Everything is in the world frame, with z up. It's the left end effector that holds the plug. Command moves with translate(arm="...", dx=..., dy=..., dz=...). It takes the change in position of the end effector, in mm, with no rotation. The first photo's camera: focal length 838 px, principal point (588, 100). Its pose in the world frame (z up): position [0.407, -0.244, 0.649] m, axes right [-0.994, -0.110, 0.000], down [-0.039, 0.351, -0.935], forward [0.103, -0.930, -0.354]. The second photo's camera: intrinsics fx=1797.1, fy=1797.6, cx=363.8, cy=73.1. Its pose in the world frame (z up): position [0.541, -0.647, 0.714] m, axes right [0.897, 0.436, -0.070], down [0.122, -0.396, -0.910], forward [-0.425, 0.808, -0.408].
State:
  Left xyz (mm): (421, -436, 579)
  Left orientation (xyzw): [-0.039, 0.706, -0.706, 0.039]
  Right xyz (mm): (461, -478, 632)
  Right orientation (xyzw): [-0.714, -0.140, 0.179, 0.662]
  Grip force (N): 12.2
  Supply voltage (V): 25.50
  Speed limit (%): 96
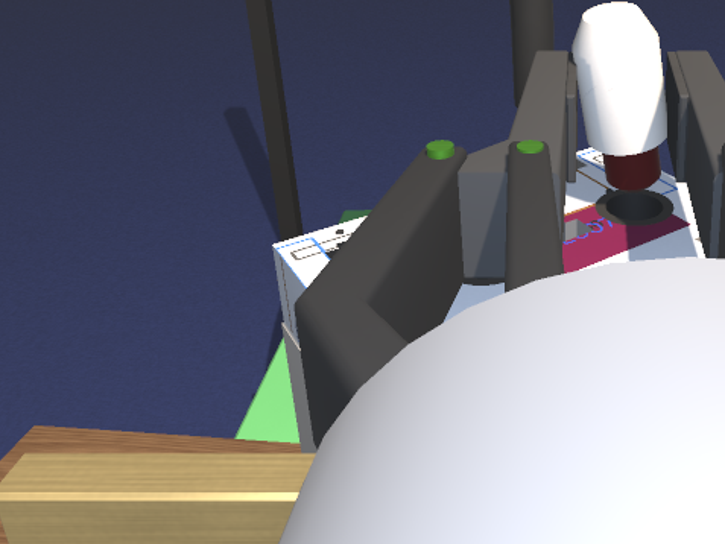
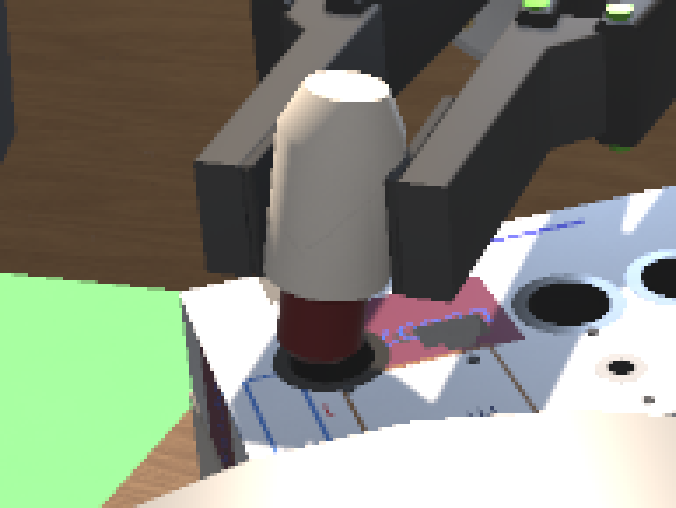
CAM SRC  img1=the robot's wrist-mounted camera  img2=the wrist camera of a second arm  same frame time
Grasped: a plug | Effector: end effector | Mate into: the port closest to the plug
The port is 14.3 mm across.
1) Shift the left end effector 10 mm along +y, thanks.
translate(arm="left", dx=0, dy=10, dz=0)
